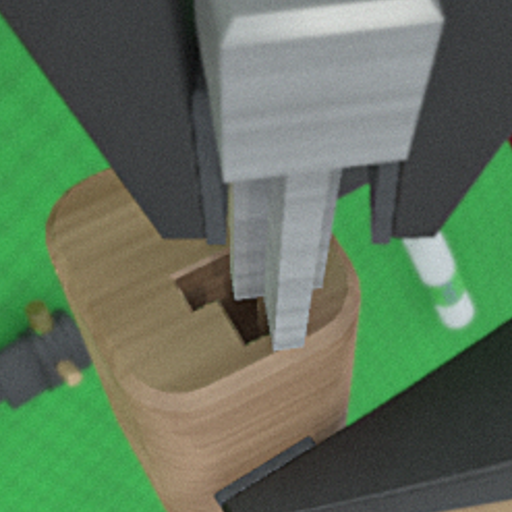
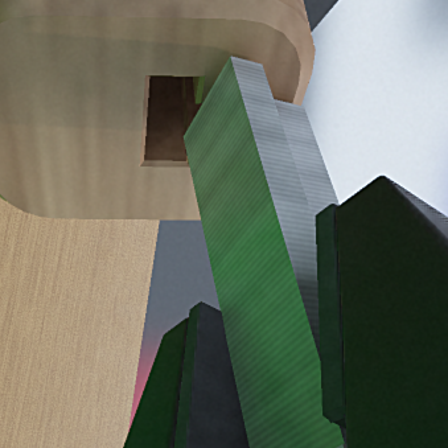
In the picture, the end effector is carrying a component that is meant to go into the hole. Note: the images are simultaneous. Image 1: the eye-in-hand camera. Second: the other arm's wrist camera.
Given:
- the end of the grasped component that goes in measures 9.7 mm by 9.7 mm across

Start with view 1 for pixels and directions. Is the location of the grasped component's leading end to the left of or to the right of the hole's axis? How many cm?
Right, 0.44 cm
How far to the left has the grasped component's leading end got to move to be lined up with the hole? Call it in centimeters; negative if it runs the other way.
0.44
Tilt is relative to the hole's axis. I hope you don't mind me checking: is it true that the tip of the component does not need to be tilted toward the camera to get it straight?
No
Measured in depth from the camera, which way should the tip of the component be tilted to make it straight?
Toward the camera
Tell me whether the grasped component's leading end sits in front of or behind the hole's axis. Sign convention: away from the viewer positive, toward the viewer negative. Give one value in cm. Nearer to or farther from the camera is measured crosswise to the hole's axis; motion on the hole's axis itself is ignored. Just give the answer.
-0.25
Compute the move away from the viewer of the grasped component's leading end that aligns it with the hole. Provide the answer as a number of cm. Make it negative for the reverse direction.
0.25
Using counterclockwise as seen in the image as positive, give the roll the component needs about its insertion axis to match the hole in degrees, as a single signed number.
19
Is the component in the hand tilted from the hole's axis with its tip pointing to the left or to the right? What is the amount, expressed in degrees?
Left, 3 degrees
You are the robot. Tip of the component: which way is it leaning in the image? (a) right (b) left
b
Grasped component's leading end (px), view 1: (281, 307)
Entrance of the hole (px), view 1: (240, 294)
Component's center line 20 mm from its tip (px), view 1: (290, 205)
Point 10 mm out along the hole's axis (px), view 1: (235, 240)
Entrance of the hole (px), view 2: (202, 125)
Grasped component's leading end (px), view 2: (251, 109)
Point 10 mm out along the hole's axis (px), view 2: (210, 204)
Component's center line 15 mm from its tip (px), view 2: (289, 236)
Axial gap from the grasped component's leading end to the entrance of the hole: 0.08 cm
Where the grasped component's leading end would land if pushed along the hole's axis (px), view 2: (250, 103)
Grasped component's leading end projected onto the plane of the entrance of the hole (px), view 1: (281, 311)
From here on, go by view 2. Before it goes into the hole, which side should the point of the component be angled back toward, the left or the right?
It should be angled back toward the right.
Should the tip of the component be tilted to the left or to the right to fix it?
The tip should be tilted to the right.
